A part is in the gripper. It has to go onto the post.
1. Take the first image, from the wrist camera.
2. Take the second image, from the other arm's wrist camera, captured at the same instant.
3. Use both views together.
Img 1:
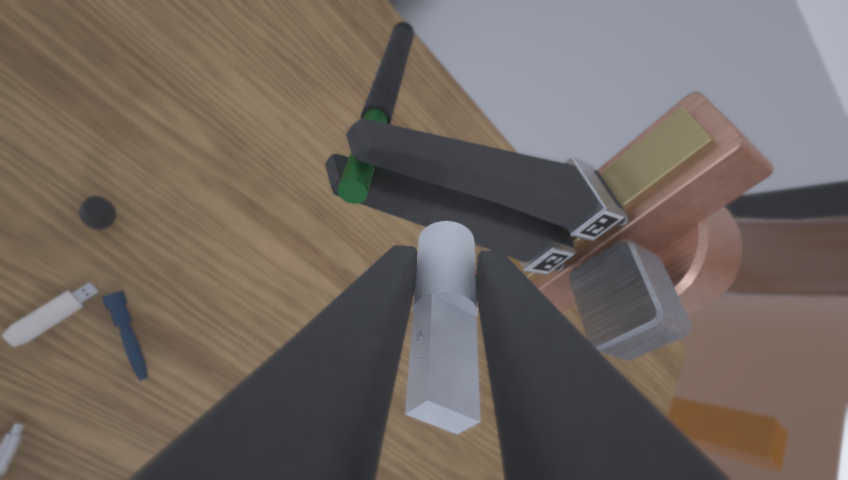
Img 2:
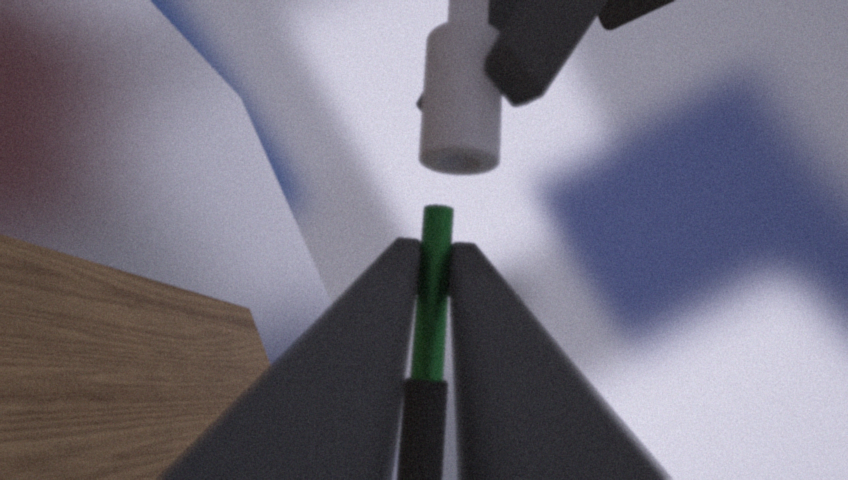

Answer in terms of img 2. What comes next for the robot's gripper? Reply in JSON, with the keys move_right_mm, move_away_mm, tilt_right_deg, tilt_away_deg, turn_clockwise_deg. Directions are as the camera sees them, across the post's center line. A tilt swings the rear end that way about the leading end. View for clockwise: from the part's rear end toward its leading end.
{"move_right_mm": -3.5, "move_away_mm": 28.0, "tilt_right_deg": 1, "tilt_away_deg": 2, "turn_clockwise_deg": 0}

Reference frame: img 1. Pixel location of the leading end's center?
(446, 241)

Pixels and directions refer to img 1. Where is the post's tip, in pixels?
(352, 192)

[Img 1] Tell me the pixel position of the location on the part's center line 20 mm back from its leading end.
(445, 299)

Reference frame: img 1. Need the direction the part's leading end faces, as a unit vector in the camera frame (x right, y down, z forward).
[0.03, -0.67, 0.74]

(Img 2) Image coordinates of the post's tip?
(438, 208)

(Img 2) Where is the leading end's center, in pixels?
(458, 163)

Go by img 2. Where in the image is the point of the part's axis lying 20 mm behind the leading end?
(463, 63)

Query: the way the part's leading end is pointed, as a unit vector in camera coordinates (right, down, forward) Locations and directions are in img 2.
[-0.06, 0.98, -0.20]

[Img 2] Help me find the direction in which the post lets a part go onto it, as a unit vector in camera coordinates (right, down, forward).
[-0.07, 0.97, -0.23]

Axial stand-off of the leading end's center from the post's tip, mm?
1 mm

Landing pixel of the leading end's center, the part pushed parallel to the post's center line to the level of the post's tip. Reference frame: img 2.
(458, 167)

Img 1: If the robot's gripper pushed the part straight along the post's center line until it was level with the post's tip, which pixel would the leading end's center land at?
(446, 239)
